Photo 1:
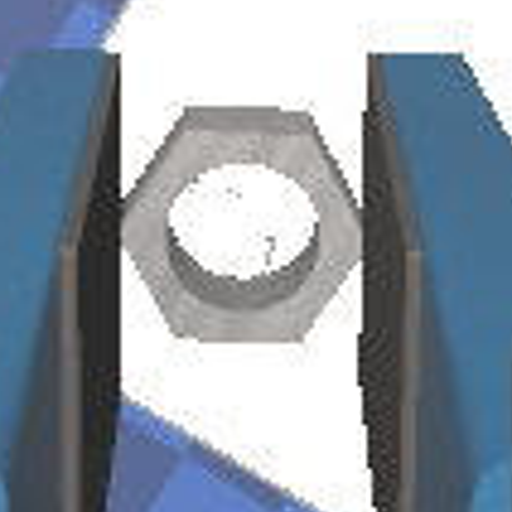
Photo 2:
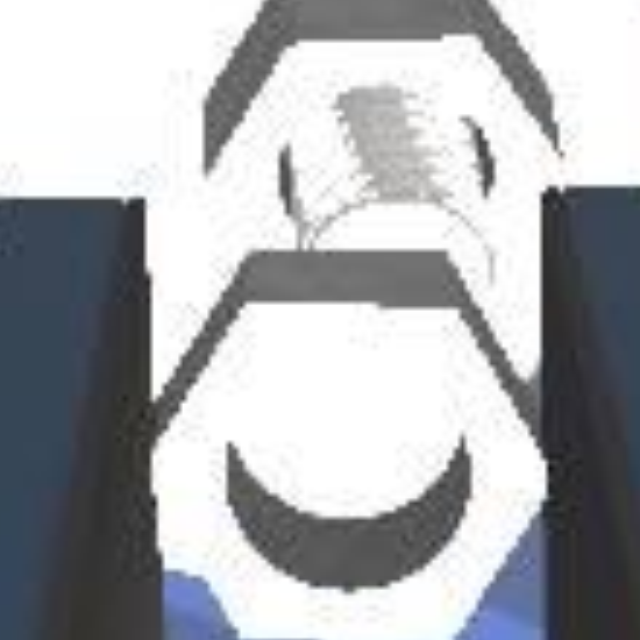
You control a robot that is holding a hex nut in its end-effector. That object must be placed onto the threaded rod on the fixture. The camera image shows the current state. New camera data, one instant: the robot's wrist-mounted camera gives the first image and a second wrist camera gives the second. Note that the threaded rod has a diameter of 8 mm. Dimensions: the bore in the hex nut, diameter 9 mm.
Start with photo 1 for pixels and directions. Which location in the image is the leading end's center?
(243, 206)

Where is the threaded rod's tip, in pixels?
(209, 247)

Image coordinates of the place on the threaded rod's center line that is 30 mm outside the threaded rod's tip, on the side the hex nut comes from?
(182, 251)

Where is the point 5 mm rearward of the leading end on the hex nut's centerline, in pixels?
(243, 230)

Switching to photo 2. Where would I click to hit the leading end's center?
(345, 406)

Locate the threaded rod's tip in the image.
(396, 279)

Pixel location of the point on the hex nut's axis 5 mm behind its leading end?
(347, 457)

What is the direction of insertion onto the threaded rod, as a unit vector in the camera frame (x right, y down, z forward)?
[0.02, -0.48, 0.88]

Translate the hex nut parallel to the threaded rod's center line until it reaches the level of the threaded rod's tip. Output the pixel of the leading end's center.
(340, 334)

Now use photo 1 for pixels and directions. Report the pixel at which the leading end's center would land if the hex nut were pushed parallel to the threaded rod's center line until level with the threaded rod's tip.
(245, 207)

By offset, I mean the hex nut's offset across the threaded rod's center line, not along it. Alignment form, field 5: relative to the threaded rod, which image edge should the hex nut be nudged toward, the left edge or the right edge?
Left edge

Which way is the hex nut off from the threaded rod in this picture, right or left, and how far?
Right, 2 mm

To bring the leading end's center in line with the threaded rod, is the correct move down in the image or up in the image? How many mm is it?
Down, 2 mm

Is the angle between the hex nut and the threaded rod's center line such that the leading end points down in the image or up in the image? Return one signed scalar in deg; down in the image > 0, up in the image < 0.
-17

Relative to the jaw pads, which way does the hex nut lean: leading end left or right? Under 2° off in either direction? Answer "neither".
neither

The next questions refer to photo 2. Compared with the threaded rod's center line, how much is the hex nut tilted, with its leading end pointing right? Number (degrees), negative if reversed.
1

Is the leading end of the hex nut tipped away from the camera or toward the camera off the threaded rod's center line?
Away

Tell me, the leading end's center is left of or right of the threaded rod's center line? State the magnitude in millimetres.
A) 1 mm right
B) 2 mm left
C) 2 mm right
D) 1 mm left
B
